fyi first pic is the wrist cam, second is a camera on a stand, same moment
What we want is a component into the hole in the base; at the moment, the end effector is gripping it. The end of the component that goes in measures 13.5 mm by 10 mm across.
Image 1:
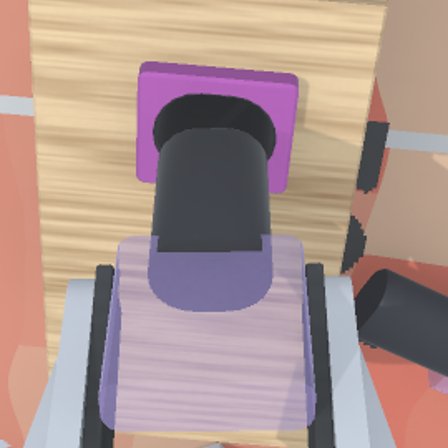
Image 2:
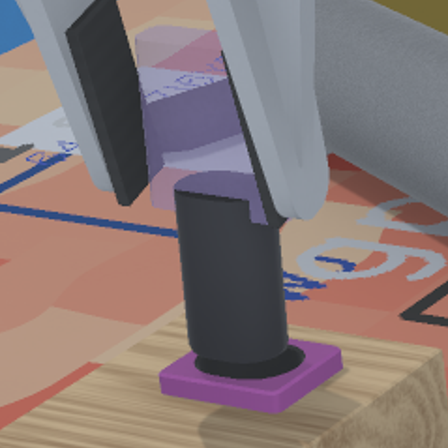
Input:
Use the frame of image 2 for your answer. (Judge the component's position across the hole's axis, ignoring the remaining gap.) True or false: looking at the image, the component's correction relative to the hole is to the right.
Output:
True

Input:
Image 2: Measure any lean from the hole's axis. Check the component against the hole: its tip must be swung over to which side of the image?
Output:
Right

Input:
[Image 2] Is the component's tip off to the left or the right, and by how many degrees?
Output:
The left, 2°

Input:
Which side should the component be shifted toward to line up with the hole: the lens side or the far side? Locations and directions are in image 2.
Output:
the far side

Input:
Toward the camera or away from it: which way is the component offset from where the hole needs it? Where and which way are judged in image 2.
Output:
Toward

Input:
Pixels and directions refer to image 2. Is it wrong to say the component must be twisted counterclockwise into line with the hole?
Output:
Yes

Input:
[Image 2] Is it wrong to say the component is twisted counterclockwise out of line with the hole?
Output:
No

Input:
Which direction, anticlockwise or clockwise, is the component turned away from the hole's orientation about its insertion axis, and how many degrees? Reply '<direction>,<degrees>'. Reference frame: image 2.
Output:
anticlockwise,5
